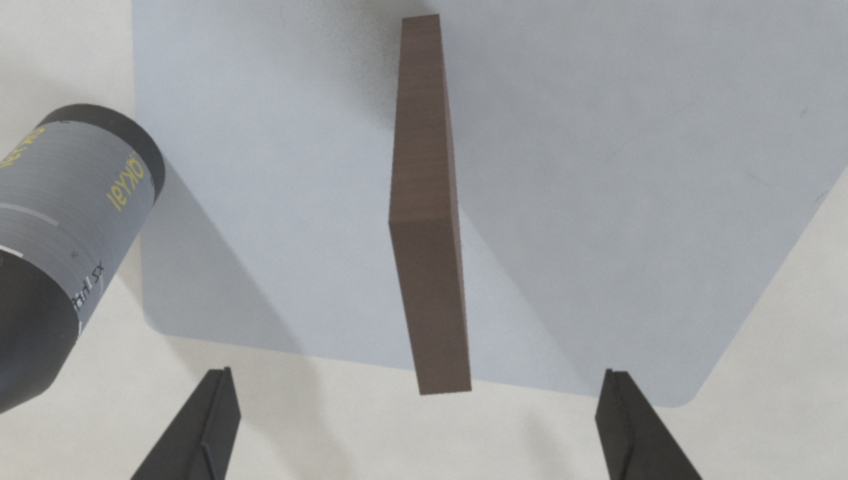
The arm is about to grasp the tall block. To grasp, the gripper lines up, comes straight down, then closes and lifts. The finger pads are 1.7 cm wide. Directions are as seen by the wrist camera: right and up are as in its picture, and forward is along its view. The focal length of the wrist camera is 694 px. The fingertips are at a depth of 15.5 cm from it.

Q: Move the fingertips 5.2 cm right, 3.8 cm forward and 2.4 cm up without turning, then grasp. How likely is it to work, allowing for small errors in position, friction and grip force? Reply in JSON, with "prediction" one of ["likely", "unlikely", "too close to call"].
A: {"prediction": "unlikely"}

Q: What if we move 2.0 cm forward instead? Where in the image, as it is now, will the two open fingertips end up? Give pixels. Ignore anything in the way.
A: (258, 374) and (579, 375)

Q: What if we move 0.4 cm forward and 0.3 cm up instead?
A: (240, 376) and (595, 378)

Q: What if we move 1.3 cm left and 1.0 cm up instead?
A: (178, 346) and (542, 347)

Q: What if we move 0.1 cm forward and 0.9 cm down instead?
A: (237, 432) and (598, 433)
